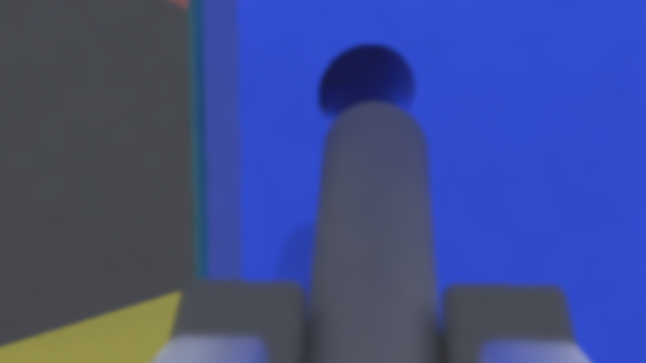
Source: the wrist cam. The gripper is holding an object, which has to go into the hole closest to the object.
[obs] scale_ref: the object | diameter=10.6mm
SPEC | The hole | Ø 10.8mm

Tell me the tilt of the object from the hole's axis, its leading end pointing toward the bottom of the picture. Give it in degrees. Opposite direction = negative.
0
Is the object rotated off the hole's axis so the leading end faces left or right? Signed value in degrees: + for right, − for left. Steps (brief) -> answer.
Leading end at [375, 147]
30 mm back along its center line: [373, 273]
If it were straight, that would be at [466, 268]
The difference has a component of 89.9 px left
At about 11.38 px/mm, that's 89.9 / 11.38 = 7.9 mm
Its tail end leans asin(7.9 / 30) = 15° that way, so its leading end points right
=> 15
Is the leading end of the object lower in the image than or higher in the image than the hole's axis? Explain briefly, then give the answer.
Leading end at [375, 147], hole at [366, 91]
Gap along the axis ≈ 12.4 mm
Pushed straight in, it lands at [345, 108]
Its miss has a component of 14.6 px toward the bottom of the picture
Scale that way ≈ 8.86 px/mm
Offset = 14.6 / 8.86 = 1.6 mm
=> Lower
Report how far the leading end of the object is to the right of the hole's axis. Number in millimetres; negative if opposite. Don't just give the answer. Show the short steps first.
Leading end at [375, 147], hole at [366, 91]
Gap along the axis ≈ 12.4 mm
Pushed straight in, it lands at [345, 108]
Its miss has a component of 21.3 px left
Scale that way ≈ 9.11 px/mm
Offset = 21.3 / 9.11 = 2.3 mm
=> -2.3
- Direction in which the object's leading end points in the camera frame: [0.02, -0.33, 0.94]
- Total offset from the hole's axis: 2.9 mm
